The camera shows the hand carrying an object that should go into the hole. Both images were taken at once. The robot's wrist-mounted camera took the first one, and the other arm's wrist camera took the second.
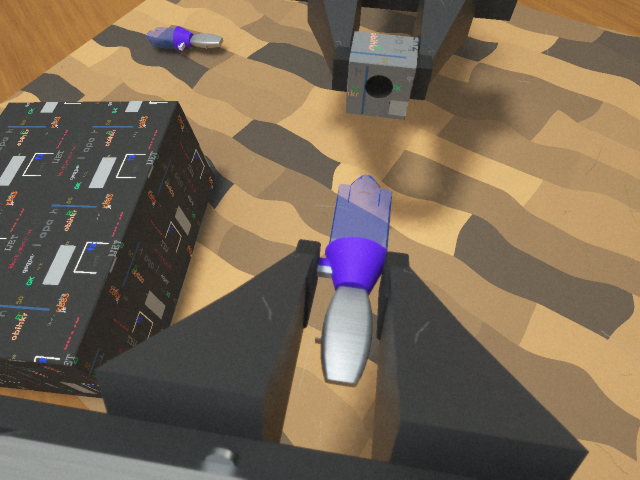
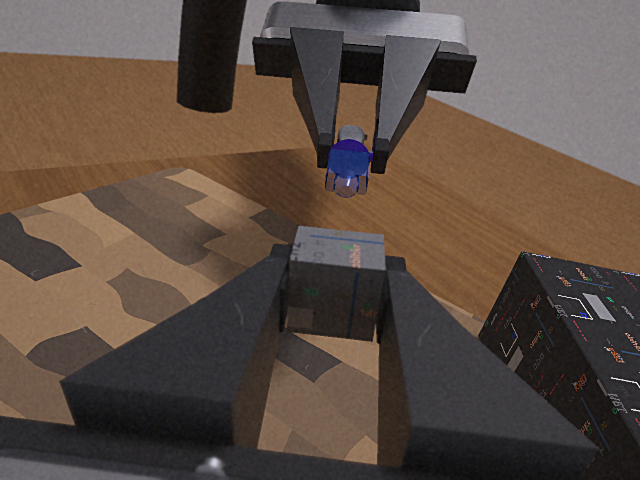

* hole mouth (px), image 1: [378, 87]
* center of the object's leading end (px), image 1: [366, 180]
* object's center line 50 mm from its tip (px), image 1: [350, 304]
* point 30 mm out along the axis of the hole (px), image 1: [372, 138]
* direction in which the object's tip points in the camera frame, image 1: [0.15, -0.82, 0.55]
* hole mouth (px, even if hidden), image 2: [338, 258]
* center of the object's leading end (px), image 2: [345, 191]
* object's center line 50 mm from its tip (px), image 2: [350, 145]
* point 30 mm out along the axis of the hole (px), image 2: [342, 214]
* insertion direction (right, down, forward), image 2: [-0.10, 0.53, -0.84]
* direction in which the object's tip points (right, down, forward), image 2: [-0.10, 0.57, -0.81]
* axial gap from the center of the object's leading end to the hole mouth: 51 mm
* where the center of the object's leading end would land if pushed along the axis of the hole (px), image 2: [338, 258]
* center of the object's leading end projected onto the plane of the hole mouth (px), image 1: [378, 86]

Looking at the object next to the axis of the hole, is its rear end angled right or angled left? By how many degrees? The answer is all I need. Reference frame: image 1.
0°

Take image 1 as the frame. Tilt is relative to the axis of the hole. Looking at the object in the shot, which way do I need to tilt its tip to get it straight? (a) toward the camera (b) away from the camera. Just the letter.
a

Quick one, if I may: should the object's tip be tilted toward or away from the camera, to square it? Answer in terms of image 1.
Toward

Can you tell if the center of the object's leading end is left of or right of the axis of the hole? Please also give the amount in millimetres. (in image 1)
0 mm
